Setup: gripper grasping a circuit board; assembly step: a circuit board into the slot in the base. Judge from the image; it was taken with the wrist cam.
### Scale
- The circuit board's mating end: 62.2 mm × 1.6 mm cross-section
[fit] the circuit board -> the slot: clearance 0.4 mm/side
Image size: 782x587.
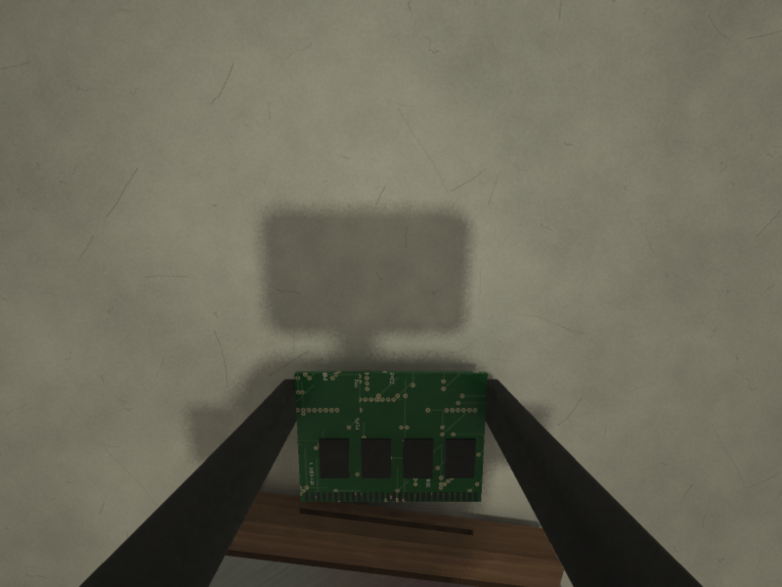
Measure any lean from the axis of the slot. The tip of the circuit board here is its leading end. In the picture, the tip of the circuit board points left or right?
right
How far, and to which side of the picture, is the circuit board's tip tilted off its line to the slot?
8° to the right
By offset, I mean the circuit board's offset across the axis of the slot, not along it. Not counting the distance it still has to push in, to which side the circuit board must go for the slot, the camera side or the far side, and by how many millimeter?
To the far side, 2.7 mm.
